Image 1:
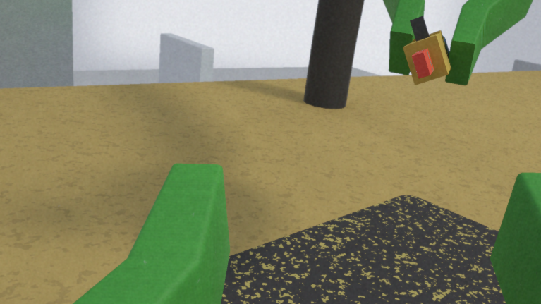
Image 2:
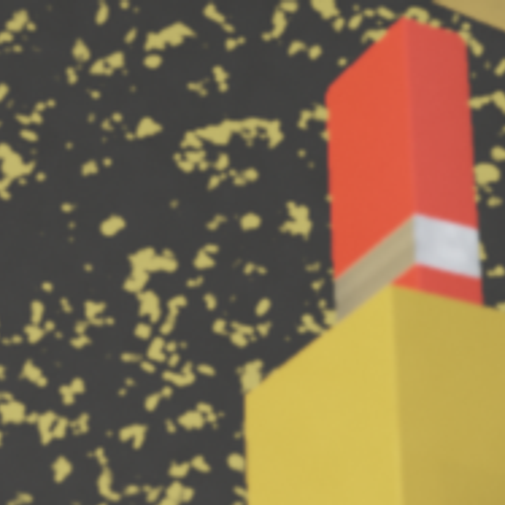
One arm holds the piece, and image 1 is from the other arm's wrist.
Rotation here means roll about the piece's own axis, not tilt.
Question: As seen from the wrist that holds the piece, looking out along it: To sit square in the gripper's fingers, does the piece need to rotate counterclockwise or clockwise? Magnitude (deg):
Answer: 28.1 deg counterclockwise
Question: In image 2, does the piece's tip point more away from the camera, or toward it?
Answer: Away
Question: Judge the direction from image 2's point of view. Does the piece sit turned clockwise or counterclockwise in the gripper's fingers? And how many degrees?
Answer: 28.1 deg clockwise
